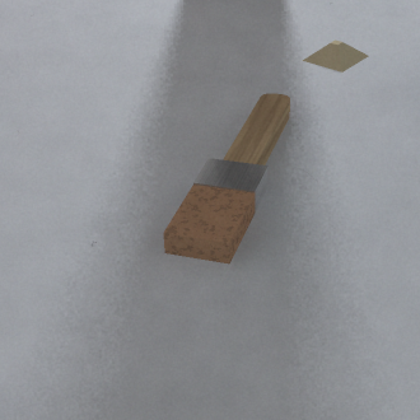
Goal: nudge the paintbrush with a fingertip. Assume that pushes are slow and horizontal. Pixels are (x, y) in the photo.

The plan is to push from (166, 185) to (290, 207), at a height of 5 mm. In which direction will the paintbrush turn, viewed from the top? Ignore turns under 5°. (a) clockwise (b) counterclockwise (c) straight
b

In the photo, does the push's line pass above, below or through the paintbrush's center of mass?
Below it

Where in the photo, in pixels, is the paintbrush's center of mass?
(237, 174)
